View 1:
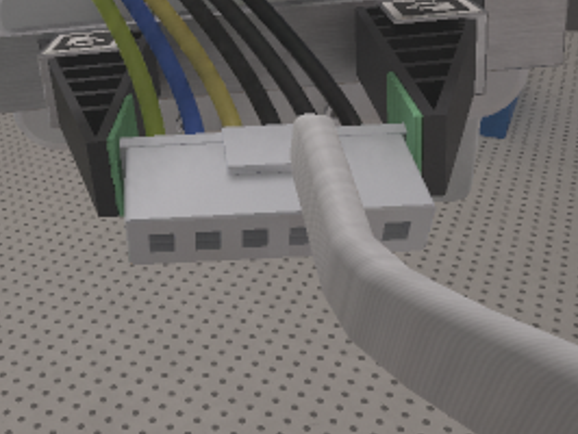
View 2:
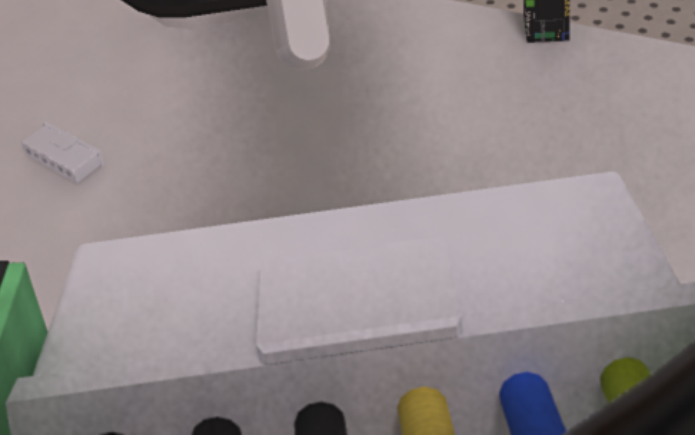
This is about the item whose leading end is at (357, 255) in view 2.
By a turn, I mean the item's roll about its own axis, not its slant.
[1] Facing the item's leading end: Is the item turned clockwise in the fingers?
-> Yes
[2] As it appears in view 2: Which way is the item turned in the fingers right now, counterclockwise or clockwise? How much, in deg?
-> 6° counterclockwise
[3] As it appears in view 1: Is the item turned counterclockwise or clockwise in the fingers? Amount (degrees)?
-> 6° clockwise
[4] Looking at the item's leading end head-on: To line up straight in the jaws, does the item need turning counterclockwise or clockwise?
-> Counterclockwise
